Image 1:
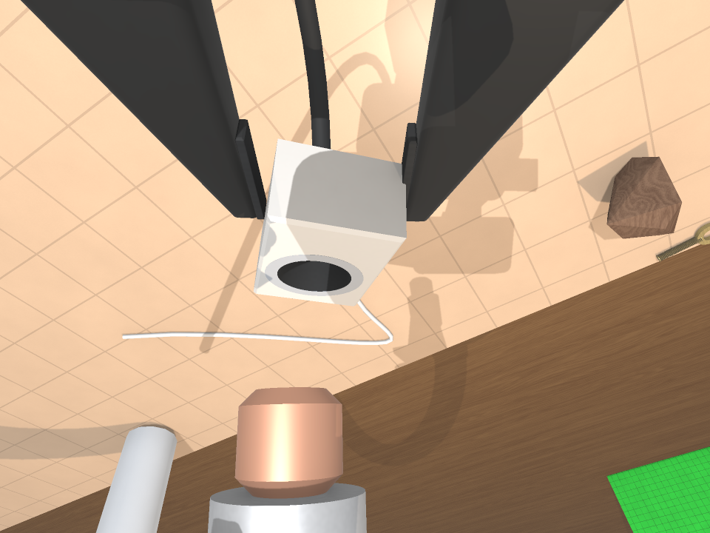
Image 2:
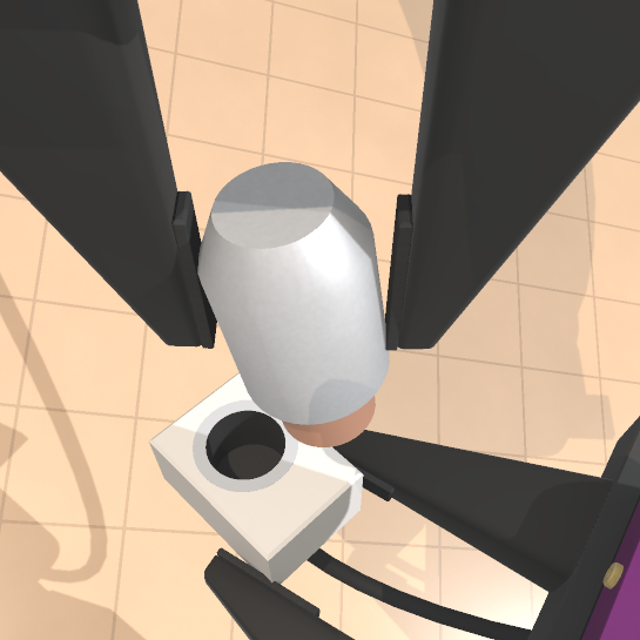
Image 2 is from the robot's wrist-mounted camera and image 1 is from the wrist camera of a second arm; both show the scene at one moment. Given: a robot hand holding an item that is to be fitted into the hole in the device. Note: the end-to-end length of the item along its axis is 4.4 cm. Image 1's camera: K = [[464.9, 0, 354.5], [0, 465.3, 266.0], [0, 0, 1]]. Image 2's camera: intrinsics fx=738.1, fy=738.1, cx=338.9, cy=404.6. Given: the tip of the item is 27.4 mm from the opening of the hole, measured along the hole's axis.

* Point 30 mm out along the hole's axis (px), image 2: (228, 354)
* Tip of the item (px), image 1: (291, 389)
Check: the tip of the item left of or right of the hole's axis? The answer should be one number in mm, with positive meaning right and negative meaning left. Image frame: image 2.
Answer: 15.3
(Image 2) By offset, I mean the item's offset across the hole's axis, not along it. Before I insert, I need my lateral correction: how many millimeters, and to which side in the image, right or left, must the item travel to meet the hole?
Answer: 15.3 mm, left
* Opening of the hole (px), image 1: (314, 277)
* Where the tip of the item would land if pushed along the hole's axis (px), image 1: (306, 231)
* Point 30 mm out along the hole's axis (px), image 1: (302, 424)
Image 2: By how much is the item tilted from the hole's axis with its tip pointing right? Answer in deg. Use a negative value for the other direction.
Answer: 8
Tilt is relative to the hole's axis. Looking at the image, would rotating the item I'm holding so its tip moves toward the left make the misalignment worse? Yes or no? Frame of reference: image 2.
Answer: No
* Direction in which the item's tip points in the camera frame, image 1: [-0.02, -0.95, 0.31]
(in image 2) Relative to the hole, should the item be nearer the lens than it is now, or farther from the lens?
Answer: Farther
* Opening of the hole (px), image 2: (245, 444)
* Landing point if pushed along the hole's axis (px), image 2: (329, 488)
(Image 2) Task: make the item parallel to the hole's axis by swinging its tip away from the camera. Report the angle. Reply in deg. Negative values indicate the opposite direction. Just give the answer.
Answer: 2
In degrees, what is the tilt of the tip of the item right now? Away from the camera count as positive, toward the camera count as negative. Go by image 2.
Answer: -2°
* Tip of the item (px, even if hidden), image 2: (329, 413)
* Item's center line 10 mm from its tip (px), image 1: (290, 461)
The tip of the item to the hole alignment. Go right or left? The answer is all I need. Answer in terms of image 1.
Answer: Right
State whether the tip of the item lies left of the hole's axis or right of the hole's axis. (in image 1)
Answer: Left
